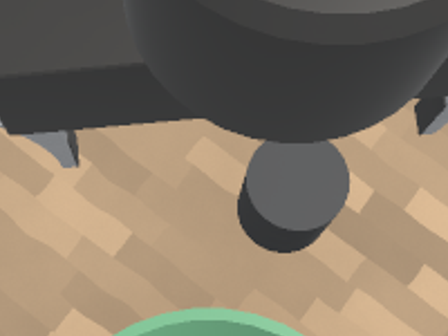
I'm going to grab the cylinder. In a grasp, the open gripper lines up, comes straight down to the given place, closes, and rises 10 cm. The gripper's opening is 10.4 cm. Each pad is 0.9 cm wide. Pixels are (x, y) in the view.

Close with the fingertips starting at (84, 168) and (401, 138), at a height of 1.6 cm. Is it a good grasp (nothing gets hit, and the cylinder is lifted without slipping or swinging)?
No
